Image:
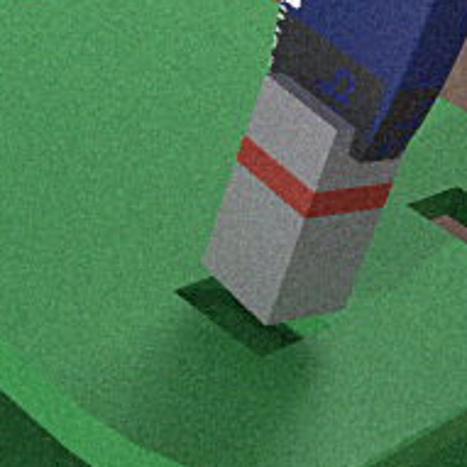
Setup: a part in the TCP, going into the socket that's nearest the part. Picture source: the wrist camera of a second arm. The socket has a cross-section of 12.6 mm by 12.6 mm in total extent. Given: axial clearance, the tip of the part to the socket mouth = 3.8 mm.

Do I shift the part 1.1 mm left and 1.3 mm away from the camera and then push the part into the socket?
No. Turn the part 11 degrees counterclockwise, as seen from its back end. Then make that move, and guide it straight in.
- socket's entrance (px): [253, 308]
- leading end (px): [271, 289]
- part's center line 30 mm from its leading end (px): [362, 36]
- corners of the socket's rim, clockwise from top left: [172, 290], [246, 263], [332, 325], [260, 357]
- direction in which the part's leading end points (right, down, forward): [-0.27, 0.88, 0.39]
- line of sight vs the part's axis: 60 degrees
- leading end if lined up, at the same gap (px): [263, 279]
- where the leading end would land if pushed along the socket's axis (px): [261, 318]
